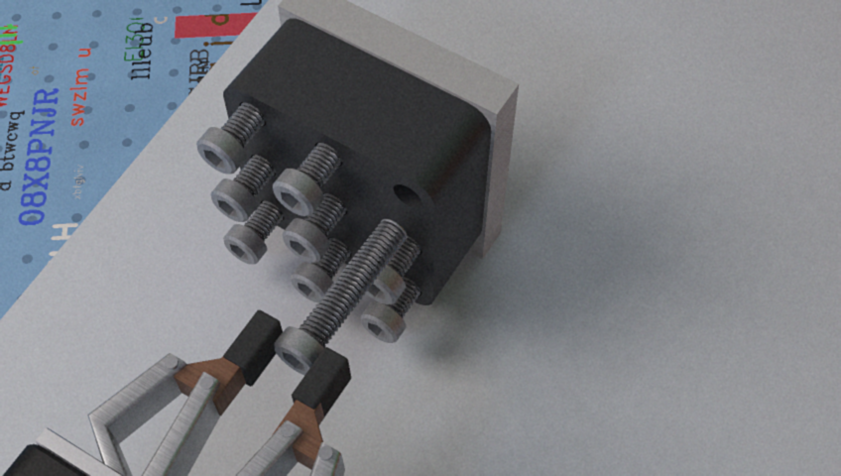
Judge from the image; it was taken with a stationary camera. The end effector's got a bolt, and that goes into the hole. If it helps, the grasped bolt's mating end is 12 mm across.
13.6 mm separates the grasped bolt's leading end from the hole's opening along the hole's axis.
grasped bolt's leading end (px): [394, 229]
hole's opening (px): [407, 196]
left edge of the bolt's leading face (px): [382, 219]
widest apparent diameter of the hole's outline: 34 px
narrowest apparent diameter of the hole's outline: 15 px
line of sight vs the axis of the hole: 63.2 deg
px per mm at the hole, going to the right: 2.7
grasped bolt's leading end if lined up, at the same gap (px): [388, 222]
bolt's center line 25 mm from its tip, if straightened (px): [357, 279]
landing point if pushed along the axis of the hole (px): [413, 202]

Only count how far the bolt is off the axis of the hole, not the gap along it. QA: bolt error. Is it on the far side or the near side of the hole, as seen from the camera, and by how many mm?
Far side, 1.3 mm

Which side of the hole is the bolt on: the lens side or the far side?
the far side

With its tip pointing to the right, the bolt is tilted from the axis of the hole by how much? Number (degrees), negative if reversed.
+0.8
